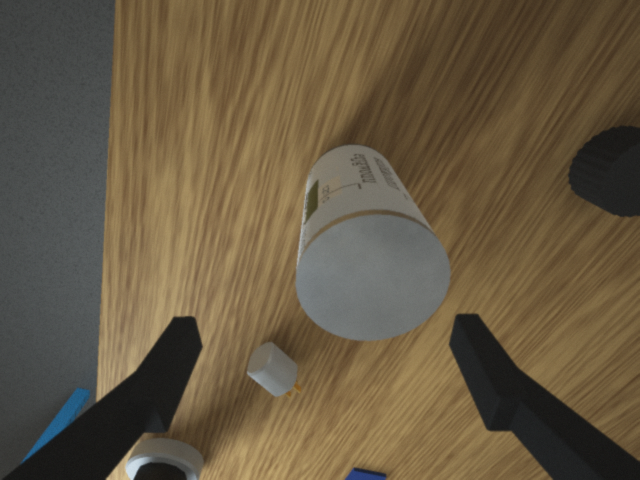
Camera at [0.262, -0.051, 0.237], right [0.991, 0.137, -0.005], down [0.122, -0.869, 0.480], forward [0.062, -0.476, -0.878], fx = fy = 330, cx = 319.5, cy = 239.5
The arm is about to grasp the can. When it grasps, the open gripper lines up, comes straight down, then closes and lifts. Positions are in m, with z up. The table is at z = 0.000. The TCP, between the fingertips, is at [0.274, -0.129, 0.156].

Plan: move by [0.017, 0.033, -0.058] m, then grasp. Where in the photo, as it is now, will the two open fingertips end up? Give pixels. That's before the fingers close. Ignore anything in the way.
[279, 186] and [467, 183]

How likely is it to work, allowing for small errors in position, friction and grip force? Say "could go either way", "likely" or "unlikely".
unlikely
